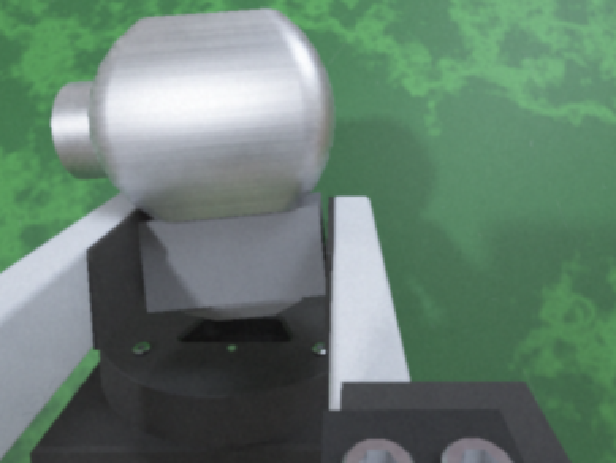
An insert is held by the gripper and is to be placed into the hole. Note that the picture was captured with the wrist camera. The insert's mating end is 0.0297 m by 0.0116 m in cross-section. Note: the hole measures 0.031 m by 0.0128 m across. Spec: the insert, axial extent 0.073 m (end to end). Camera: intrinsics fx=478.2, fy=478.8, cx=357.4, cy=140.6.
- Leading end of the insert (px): [248, 312]
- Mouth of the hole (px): [239, 327]
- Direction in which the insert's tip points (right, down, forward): [0.09, 0.99, 0.05]
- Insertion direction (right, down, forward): [-0.03, 0.98, 0.19]
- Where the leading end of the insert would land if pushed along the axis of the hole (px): [248, 365]
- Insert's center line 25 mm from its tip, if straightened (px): [247, 219]
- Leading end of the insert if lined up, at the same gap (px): [238, 280]
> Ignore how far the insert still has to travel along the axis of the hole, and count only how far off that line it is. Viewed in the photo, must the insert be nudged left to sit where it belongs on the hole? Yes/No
Yes
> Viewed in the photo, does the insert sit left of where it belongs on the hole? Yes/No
No
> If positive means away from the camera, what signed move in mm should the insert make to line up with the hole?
+18.2 mm
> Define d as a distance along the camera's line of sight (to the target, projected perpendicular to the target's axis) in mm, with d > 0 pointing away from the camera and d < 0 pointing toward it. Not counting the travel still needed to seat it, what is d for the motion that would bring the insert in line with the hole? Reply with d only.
18.2
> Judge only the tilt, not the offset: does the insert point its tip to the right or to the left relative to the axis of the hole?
Right
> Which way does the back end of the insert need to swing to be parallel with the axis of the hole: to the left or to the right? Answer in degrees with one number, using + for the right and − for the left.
+4.8
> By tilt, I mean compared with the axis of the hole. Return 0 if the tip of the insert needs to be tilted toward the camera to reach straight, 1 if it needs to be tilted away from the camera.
1
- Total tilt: 10.4°
